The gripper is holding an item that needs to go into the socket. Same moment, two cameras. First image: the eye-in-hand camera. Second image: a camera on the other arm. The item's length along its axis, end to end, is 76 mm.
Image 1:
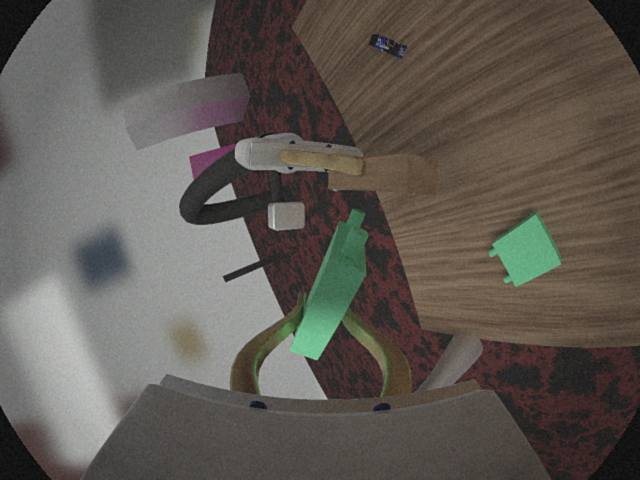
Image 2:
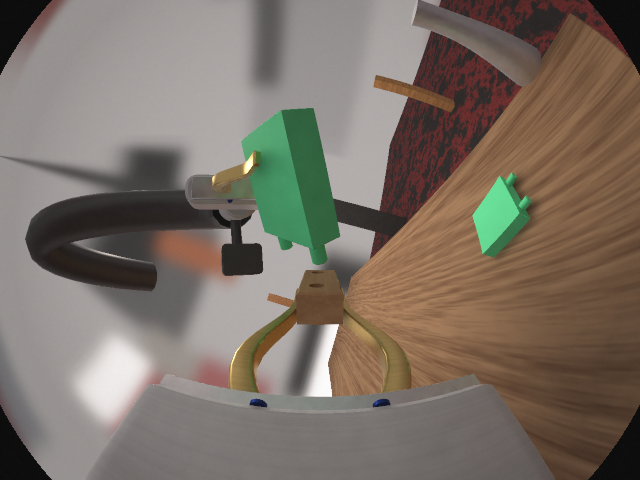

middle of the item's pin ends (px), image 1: (359,219)
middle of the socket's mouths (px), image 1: (375,190)
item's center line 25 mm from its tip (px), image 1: (341,259)
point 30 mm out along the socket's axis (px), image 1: (372,246)
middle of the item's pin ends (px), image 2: (301,254)
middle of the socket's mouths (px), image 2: (317,278)
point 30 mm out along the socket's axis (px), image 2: (317,228)
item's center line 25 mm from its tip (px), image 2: (291,214)
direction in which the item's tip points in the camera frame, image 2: [0.21, 0.92, 0.34]
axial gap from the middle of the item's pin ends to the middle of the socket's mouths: 15 mm
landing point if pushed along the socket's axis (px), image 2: (301,278)
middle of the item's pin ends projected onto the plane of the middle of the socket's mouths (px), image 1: (360,190)
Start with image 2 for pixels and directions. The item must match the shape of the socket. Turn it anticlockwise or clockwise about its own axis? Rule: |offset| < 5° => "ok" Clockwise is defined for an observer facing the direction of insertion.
clockwise
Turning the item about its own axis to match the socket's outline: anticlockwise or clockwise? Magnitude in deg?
35° clockwise
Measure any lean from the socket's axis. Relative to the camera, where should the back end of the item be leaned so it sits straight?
Away from the camera
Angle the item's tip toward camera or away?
toward
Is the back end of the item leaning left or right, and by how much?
Left, 13°
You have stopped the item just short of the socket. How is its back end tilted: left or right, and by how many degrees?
Left, 13°
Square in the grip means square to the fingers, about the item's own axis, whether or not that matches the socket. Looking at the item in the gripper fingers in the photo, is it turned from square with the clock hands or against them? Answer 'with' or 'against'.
against
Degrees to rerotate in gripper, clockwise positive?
+8°
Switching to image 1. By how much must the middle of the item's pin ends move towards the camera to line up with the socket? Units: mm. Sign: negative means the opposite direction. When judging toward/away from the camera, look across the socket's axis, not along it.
-6
